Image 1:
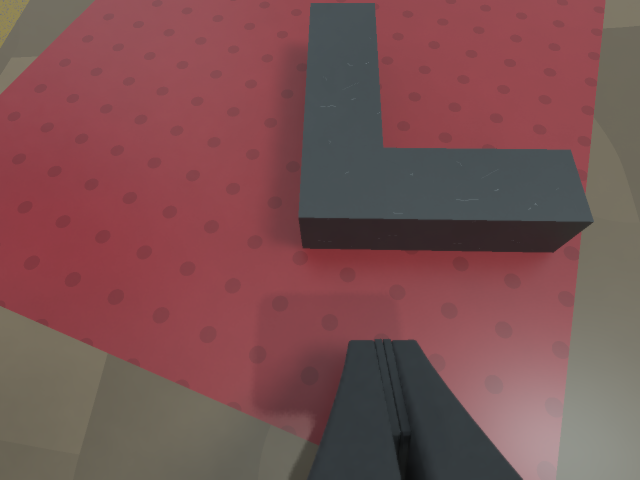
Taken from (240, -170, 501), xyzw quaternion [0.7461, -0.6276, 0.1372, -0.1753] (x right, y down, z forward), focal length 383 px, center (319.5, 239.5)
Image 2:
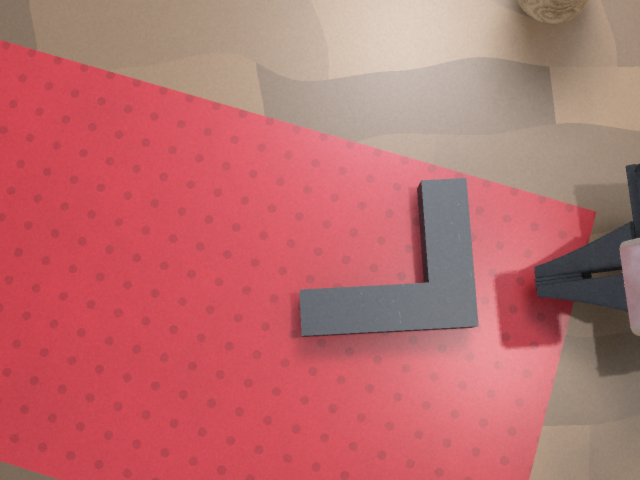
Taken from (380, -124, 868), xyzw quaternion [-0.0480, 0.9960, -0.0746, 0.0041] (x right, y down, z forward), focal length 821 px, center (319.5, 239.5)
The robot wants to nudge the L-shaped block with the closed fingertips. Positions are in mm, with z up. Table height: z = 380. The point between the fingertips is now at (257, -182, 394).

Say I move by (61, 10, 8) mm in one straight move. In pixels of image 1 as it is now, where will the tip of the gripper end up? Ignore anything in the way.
(373, 157)

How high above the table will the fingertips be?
22 mm

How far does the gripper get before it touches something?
About 37 mm
